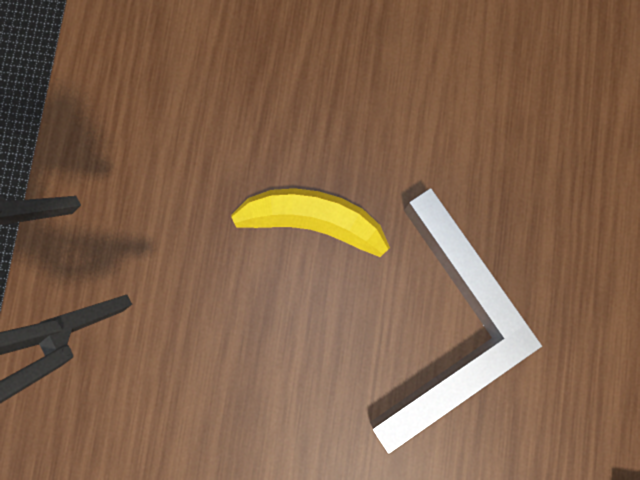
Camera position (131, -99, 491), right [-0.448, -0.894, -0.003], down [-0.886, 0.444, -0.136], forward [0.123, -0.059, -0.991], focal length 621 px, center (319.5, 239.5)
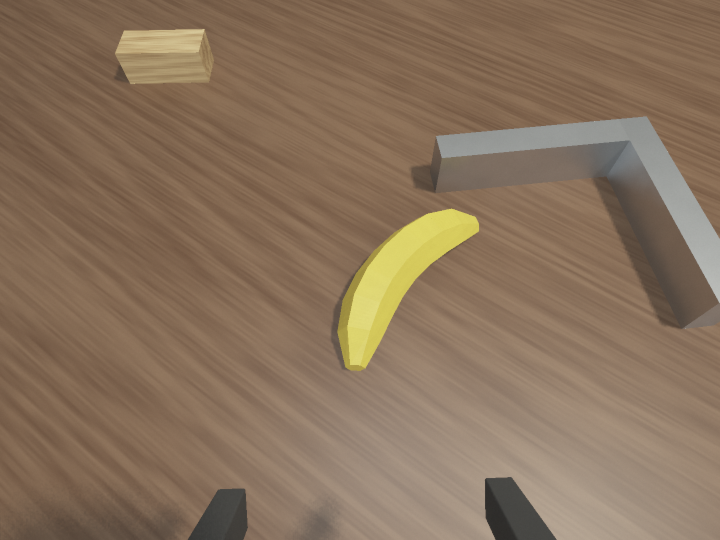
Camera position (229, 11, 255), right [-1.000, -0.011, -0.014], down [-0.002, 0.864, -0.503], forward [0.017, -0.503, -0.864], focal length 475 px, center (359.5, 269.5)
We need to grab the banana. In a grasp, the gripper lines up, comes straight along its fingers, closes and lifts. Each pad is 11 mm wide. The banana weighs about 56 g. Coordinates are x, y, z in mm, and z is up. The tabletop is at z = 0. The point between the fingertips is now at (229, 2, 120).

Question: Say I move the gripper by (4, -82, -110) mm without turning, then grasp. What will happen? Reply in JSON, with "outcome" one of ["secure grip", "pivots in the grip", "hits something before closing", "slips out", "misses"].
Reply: {"outcome": "slips out"}

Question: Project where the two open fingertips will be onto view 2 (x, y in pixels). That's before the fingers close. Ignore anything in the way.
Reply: (303, 353) and (415, 349)

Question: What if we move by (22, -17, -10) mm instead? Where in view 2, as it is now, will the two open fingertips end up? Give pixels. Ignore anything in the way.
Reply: (188, 444) and (395, 435)
